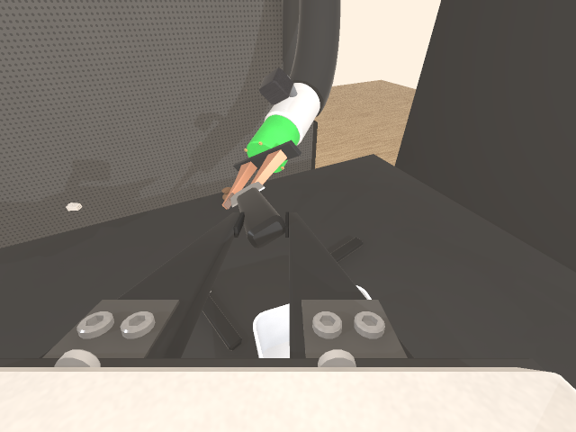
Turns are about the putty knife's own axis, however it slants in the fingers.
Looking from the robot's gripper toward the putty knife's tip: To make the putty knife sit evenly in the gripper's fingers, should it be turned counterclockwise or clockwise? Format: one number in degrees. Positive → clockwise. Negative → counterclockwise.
+29

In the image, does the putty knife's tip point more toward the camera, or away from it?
Away
